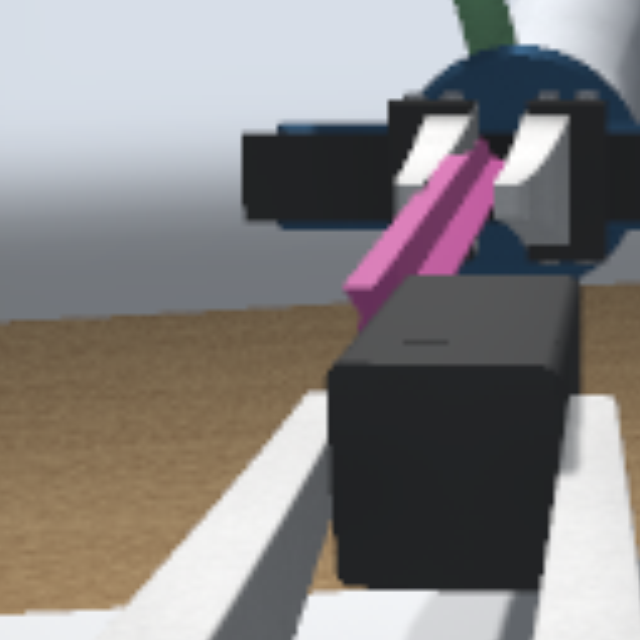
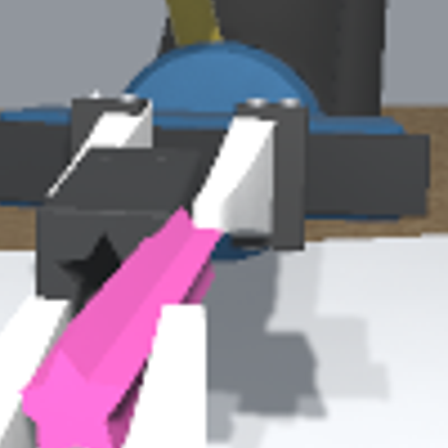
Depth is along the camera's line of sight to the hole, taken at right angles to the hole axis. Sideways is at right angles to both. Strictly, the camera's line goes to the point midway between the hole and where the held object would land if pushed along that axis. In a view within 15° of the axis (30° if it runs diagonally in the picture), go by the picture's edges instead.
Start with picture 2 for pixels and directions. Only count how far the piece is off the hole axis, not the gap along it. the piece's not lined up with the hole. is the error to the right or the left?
to the right
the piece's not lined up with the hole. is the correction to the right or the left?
to the left
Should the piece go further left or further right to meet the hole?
left
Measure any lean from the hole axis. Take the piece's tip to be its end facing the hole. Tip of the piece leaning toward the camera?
No
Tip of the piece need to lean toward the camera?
Yes
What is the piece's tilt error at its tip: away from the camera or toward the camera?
The tip is off by 4.4° away from the camera.
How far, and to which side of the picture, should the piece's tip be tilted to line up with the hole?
3.9° to the left
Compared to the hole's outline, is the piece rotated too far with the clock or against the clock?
against
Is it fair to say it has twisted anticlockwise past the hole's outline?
Yes
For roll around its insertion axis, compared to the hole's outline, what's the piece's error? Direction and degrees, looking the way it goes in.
Counterclockwise 8.5°
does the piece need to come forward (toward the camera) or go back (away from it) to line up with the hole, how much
back, 10.6 mm
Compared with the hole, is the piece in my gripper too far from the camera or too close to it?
It's too close to the camera.
